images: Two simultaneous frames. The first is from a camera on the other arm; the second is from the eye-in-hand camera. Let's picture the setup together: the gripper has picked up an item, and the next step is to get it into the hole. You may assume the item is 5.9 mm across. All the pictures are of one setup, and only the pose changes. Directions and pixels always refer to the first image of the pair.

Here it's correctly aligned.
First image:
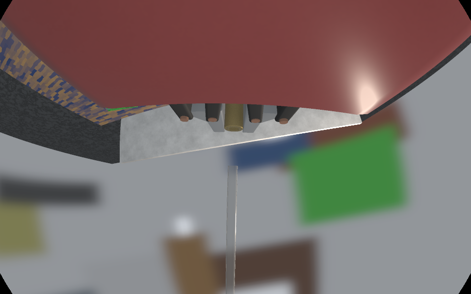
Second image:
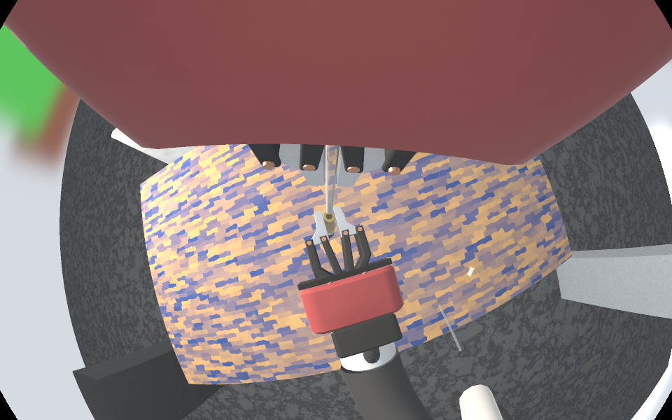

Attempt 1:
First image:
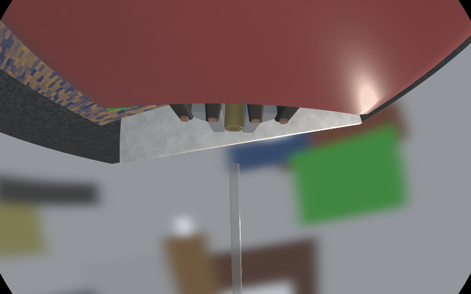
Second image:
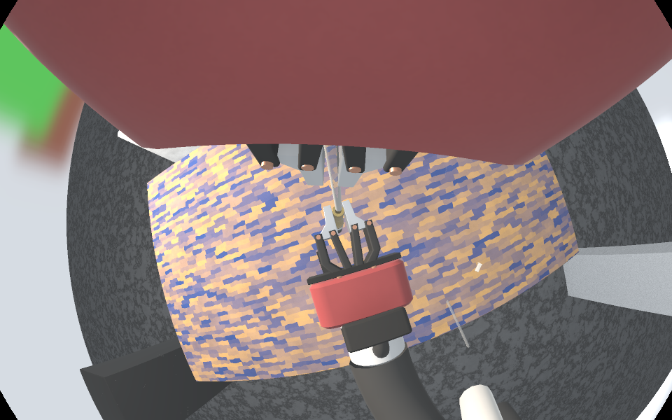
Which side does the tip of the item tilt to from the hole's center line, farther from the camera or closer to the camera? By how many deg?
0°
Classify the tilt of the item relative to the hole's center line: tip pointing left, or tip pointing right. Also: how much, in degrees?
Left, 3°
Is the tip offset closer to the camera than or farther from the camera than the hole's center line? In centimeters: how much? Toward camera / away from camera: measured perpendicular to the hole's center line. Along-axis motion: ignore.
Closer, 0.25 cm
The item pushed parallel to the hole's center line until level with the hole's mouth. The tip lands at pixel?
(234, 127)
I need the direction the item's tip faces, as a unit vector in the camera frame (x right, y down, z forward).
[-0.02, -0.98, 0.21]
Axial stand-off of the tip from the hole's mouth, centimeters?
2.23 cm

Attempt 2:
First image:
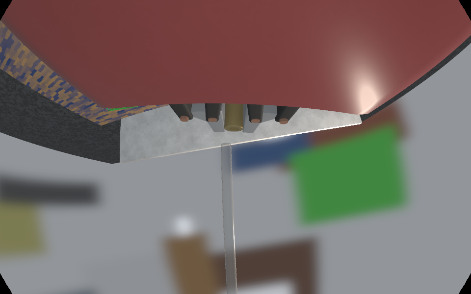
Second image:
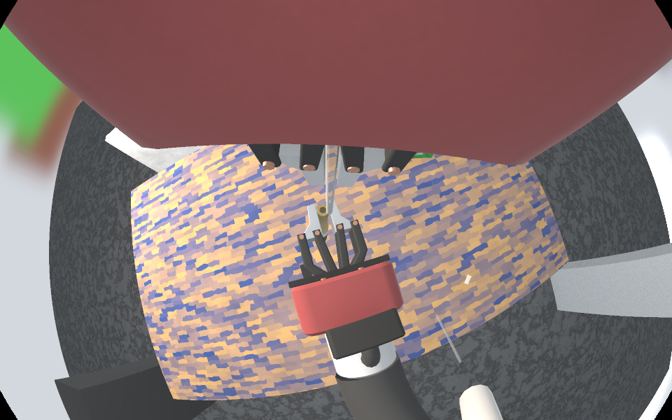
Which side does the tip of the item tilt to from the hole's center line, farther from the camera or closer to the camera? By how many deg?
Farther, 5°
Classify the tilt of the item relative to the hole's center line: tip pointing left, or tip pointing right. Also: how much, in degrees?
Left, 3°
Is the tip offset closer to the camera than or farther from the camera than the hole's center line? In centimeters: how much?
Closer, 0.62 cm
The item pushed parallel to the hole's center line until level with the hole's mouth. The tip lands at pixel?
(226, 125)
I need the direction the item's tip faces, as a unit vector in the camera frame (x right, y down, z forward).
[-0.04, -0.96, 0.28]
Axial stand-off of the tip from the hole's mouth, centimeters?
1.14 cm

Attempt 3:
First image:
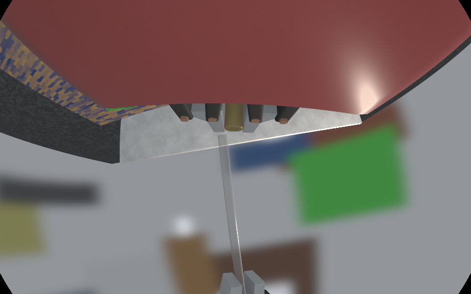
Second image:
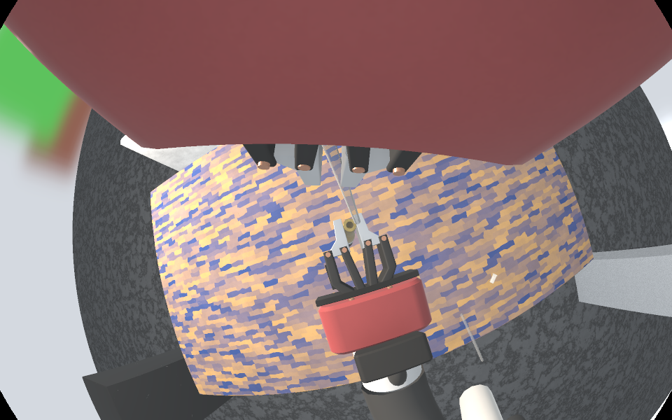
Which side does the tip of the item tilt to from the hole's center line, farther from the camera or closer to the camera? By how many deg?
Closer, 6°
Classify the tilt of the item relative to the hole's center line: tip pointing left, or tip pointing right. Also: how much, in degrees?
Left, 8°
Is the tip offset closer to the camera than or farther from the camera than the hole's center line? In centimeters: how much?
Farther, 0.10 cm
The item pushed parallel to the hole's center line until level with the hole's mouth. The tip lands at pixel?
(222, 129)
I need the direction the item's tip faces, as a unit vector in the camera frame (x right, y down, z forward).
[-0.11, -0.99, 0.10]
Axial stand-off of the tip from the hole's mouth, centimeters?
0.42 cm

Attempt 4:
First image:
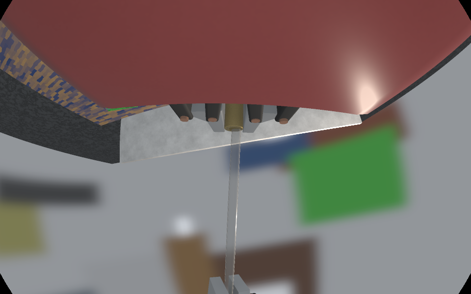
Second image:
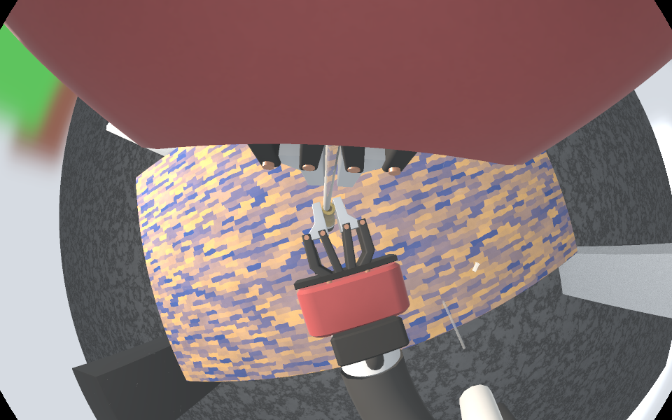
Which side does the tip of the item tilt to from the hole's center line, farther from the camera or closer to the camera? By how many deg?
0°
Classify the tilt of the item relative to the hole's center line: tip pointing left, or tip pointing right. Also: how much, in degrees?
Right, 1°
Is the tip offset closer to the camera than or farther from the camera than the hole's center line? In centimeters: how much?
Farther, 0.13 cm
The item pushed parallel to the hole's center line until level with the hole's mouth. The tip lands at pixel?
(236, 129)
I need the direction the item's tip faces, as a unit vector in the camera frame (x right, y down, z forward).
[0.05, -0.98, 0.21]
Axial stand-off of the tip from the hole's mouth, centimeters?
0.02 cm
